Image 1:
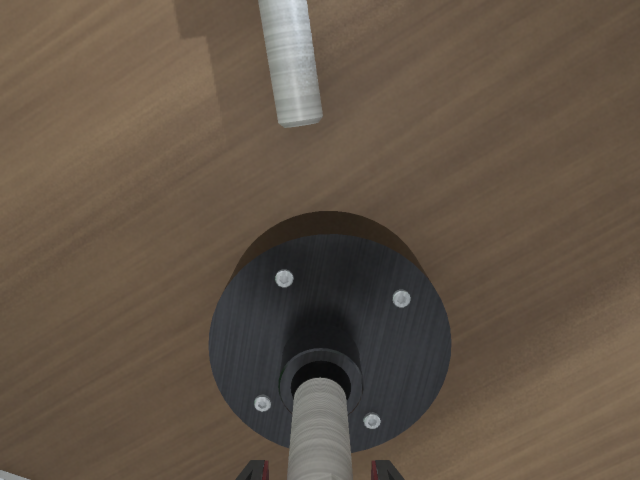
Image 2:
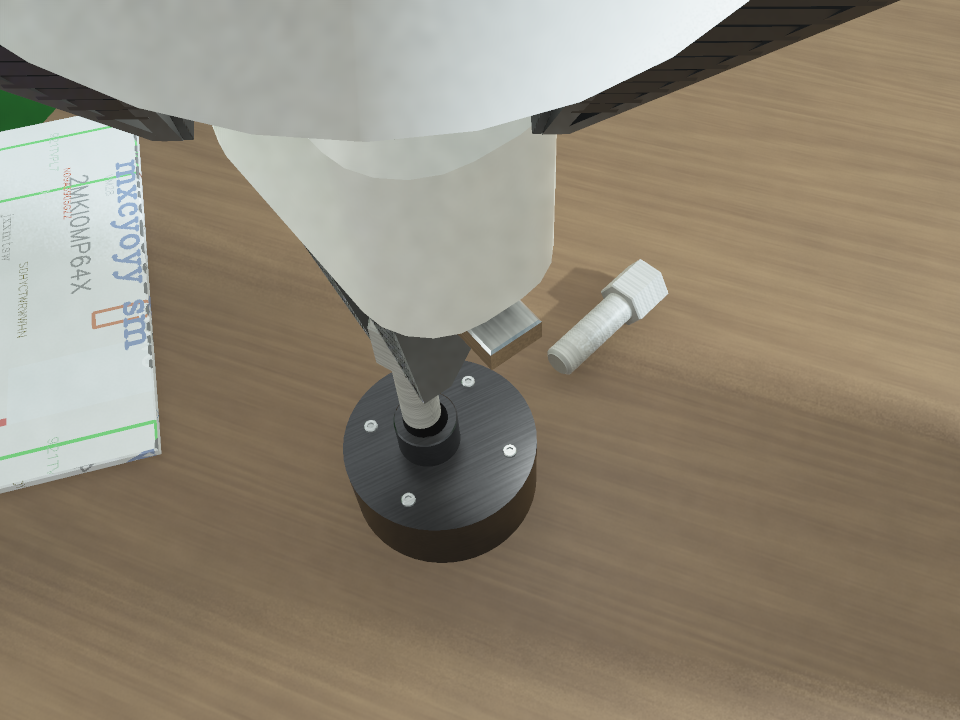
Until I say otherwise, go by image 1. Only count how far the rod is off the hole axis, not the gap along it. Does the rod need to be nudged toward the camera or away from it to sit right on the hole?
Toward it

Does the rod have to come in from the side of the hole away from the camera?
Yes
